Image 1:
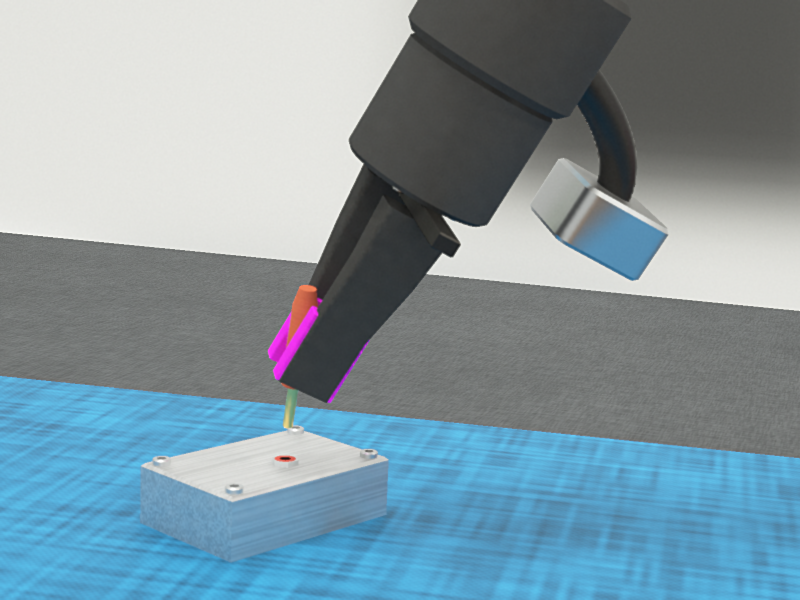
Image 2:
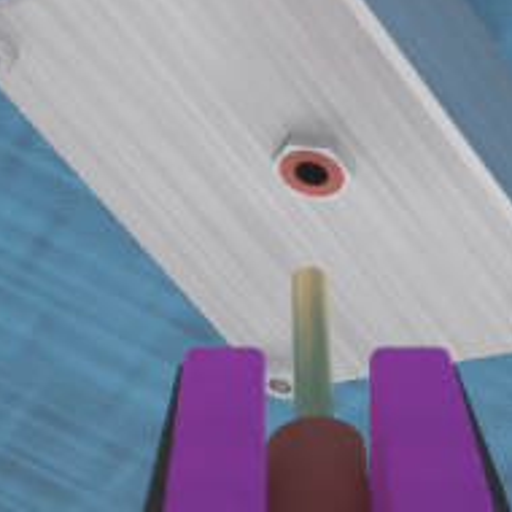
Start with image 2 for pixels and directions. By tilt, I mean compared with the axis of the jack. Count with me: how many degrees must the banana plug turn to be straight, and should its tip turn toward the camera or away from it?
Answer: 6 degrees, toward the camera.

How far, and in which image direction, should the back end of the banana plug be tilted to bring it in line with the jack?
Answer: 12° to the left

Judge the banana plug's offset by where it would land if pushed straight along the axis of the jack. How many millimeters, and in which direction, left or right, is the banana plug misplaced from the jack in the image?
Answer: 2 mm, right
